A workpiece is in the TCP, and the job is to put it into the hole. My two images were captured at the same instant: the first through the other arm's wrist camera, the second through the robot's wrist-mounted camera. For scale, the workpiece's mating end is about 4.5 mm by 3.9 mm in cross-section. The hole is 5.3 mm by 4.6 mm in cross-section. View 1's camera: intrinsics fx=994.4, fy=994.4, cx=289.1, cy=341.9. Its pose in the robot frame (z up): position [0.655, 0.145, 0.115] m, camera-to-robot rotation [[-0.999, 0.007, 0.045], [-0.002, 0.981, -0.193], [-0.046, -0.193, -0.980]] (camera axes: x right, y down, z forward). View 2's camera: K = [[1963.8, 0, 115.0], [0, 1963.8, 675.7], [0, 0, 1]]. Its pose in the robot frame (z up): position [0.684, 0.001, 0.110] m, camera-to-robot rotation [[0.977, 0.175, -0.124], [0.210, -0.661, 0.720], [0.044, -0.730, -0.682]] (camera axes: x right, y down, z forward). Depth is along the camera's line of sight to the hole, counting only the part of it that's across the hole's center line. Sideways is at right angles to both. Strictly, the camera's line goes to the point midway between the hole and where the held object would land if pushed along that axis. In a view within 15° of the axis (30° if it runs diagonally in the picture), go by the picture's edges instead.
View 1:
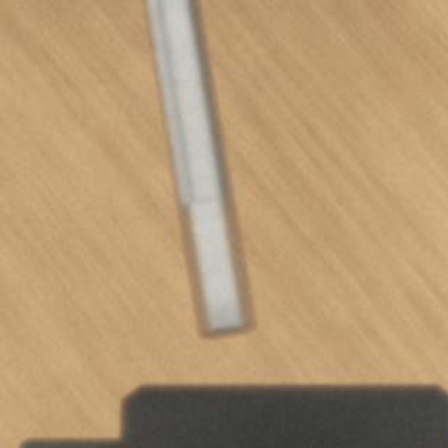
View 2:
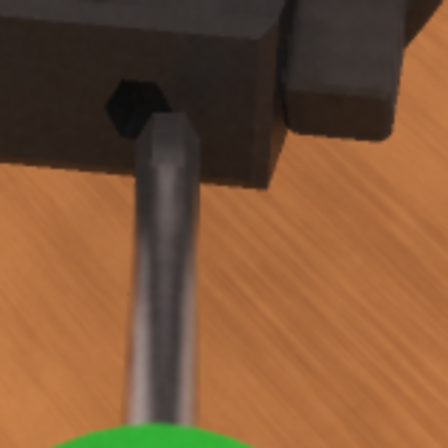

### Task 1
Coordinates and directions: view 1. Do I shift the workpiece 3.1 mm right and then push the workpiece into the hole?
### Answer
No. Swing the workpiece's back end 10° right, pivoting on its tip. Then make that move, and push it straight in.
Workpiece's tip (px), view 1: (228, 334)
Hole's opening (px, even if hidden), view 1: (269, 393)
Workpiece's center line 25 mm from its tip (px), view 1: (174, 21)
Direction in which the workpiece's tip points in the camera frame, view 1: [0.17, 0.98, -0.11]
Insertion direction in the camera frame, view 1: [0.00, 0.99, -0.15]
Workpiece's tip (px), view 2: (168, 137)
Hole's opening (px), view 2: (138, 110)
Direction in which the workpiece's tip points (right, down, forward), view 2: [0.03, -0.61, 0.79]
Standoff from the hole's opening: 4.4 mm
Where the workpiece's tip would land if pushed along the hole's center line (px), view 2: (179, 112)
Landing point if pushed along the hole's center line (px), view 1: (227, 392)

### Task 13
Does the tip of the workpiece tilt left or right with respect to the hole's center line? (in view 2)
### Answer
Left

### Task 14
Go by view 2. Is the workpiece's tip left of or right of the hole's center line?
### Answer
Right

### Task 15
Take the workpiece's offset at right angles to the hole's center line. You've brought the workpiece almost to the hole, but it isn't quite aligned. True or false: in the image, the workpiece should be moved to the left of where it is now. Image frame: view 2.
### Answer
True
